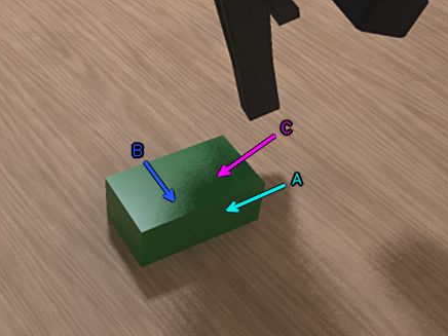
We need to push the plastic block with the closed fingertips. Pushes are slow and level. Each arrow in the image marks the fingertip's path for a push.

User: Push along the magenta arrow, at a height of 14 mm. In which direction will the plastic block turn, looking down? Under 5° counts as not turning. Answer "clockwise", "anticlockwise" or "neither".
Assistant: neither
